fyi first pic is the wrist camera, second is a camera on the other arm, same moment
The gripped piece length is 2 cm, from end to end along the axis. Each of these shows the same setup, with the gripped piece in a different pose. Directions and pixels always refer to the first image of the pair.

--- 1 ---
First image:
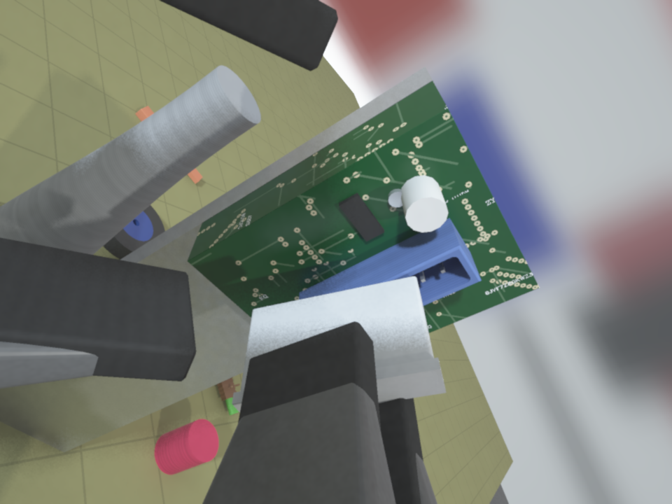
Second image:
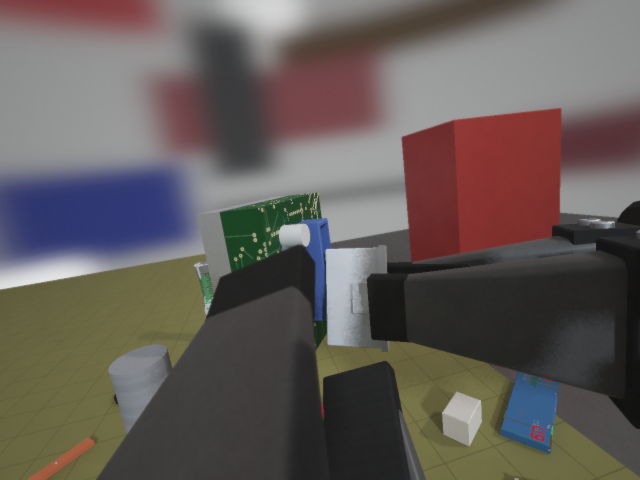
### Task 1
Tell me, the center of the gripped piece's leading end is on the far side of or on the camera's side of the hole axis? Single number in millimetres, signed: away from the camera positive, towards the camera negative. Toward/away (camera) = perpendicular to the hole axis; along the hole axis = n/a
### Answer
-1.6
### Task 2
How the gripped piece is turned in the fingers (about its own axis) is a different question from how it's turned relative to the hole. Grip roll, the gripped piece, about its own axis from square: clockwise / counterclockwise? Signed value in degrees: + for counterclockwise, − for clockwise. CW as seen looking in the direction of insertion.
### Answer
-12
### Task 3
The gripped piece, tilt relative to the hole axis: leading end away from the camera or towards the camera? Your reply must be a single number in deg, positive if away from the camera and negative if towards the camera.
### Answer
-4

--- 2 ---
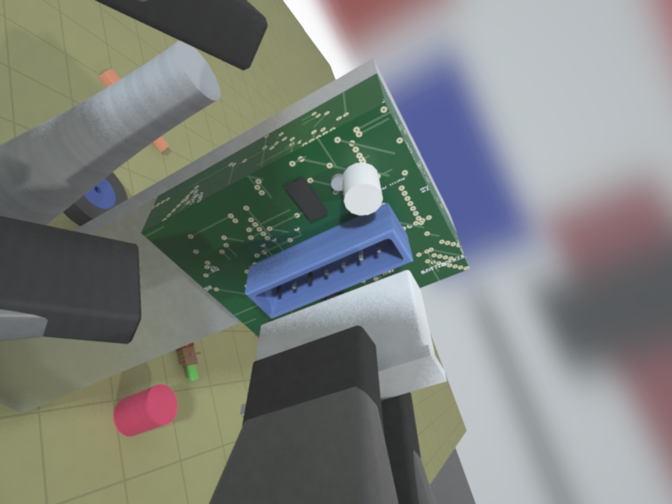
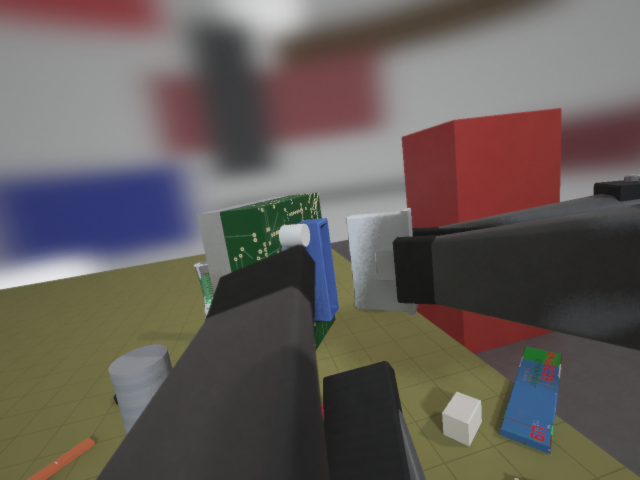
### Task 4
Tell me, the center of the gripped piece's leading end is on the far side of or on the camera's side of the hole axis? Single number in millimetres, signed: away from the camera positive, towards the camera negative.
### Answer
-1.0
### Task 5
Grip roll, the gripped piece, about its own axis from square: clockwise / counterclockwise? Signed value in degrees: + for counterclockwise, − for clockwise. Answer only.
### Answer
0
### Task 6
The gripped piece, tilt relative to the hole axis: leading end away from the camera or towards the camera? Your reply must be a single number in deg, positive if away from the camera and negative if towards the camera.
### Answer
3

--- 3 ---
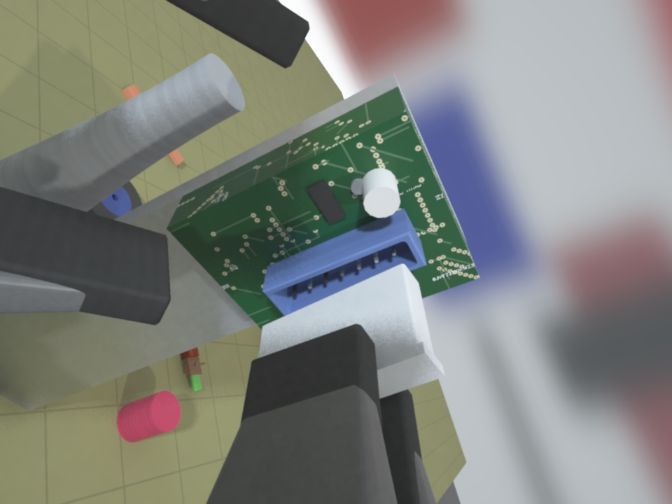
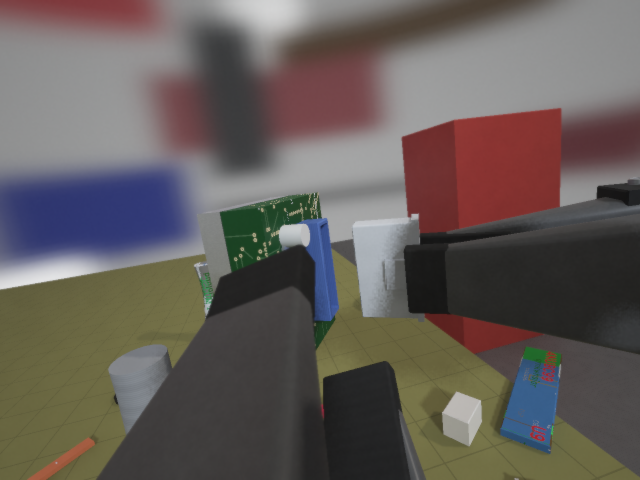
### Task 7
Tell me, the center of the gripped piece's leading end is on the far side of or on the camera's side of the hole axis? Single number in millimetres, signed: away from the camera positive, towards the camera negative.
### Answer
-4.0
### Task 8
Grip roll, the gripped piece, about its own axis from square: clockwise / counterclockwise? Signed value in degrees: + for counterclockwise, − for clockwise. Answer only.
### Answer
5
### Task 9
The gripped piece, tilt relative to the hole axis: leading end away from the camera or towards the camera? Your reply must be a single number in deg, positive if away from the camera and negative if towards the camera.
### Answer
-2
